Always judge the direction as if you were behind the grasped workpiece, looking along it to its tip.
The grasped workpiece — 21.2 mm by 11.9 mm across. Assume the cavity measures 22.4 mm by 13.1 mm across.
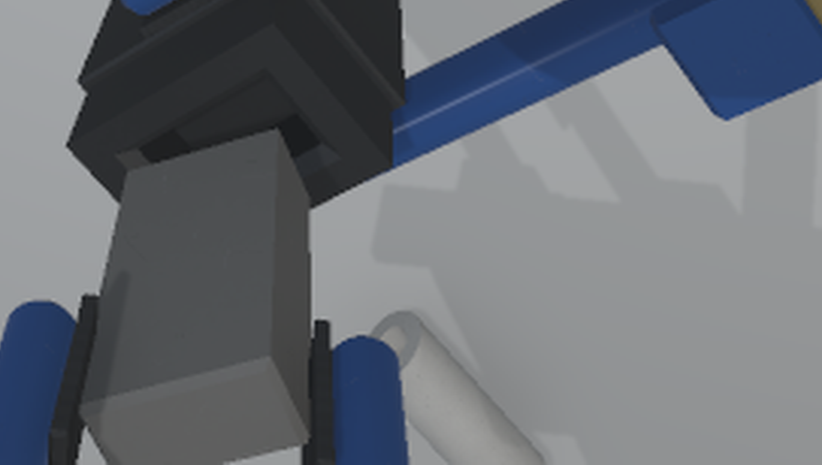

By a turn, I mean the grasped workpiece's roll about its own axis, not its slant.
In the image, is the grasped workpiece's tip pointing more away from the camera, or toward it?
Away
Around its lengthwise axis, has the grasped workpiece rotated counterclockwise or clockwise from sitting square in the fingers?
Counterclockwise
